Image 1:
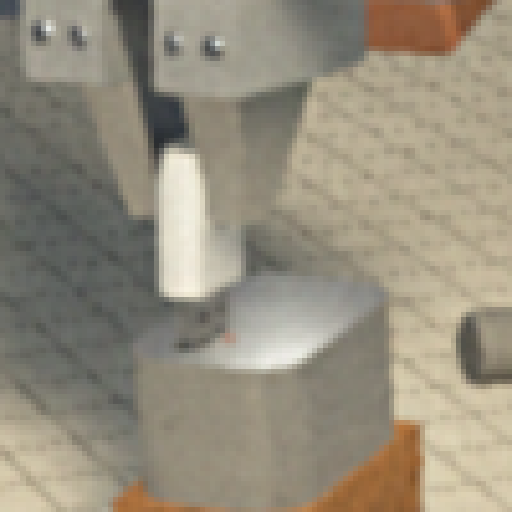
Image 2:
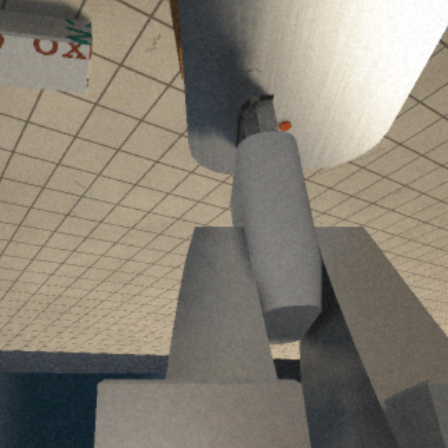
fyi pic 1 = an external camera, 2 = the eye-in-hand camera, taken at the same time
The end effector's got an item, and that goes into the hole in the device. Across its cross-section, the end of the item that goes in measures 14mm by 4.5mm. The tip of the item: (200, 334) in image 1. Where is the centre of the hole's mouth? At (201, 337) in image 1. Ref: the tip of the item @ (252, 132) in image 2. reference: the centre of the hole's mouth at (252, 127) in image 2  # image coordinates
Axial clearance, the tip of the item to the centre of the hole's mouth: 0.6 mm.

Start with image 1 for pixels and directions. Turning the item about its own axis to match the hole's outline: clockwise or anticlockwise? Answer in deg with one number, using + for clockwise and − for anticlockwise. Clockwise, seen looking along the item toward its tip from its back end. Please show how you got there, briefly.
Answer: Across its tip, its midline runs from (189, 333) to (211, 336)
Matched to the hole, that would run from (189, 333) to (212, 336)
So it's rolled about 1° clockwise
=> -1
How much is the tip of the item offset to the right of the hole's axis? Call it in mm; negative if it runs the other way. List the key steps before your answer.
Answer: Tip at (200, 334), hole at (201, 337)
Gap along the axis ≈ 0.6 mm
Pushed straight in, it lands at (201, 337)
Its miss has a component of 0.9 px to the left
Scale that way ≈ 5.57 px/mm
Offset = 0.9 / 5.57 = 0.2 mm
=> -0.2
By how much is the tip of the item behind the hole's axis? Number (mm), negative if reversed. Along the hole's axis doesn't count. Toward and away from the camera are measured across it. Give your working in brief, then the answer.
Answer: Image 1: tip at (200, 334), hole at (201, 337)
Image 2: tip at (252, 132), hole at (252, 127)
Let g be the gap along the axis, d the offset away from image 1's camera, and s the offset to the right in image 1
s ≈ -0.2 mm
In image 1 it looks 0.5 mm out along the axis: 0.95 g + 0.31 d = 0.5
In image 2 it looks 0.7 mm out along the axis: 0.78 g - 0.59 d - 0.21 s = 0.7
Solving: g = 0.6 mm, d = -0.3 mm
=> -0.3
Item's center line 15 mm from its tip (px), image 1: (200, 253)
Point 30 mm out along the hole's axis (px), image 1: (190, 175)
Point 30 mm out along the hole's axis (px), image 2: (269, 293)
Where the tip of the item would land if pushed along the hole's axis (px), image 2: (252, 129)
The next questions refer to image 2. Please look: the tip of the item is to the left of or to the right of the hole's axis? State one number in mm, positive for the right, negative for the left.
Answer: -0.1
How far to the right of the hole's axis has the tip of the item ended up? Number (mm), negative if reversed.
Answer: -0.1
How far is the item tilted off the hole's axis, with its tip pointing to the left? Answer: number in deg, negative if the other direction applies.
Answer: 2
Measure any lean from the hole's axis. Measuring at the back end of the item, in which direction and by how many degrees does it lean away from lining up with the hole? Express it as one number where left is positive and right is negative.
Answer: -2°
